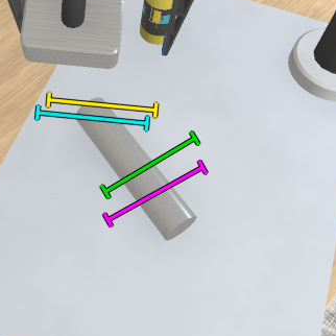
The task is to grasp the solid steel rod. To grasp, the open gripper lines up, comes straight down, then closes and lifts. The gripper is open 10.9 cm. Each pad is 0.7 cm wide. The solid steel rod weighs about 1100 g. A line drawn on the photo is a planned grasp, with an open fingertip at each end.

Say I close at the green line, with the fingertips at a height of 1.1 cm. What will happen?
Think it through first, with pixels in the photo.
Open fingertips: (105, 191) and (194, 138)
Way in: clear.
The fingers overlap it by 2.4 cm from their tips.
Width at the pads: 3.4 cm
Once gripped, the pads press on it head-on.
Weight: about 1100 g
Center of mass: (132, 165), 0.7 cm horizontally from the middle of where it's gripped
The pads can hold that.
Answer: It's held firmly, and lifts cleanly.
